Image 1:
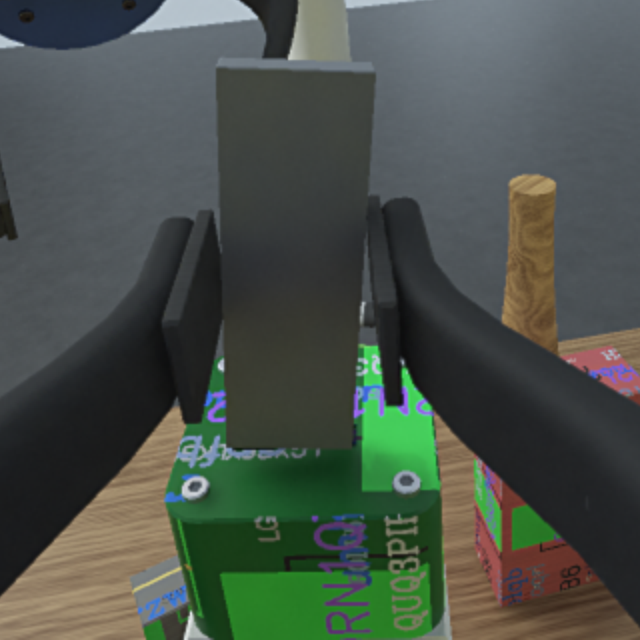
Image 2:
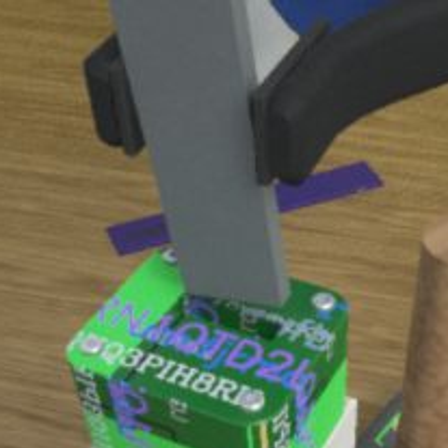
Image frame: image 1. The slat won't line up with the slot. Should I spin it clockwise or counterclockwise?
Spin it 4° clockwise.
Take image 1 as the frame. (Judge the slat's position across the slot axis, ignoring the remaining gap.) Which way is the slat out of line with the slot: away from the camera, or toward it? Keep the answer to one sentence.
It is out of line toward the camera.
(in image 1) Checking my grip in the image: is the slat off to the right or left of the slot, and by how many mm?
Left, 1.0 mm
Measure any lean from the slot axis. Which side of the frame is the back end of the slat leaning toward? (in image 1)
Right
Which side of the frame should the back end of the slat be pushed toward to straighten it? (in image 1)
Left
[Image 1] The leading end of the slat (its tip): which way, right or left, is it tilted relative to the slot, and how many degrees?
Left, 7°
